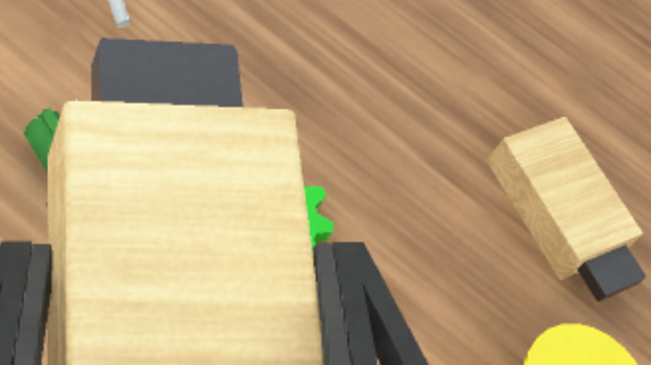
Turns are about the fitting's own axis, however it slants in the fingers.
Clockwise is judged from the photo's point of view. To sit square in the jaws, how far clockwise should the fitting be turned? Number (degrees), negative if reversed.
-12

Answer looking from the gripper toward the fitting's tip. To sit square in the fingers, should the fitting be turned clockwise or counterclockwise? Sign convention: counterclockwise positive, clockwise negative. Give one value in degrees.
12

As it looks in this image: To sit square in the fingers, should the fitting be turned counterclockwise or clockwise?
Counterclockwise
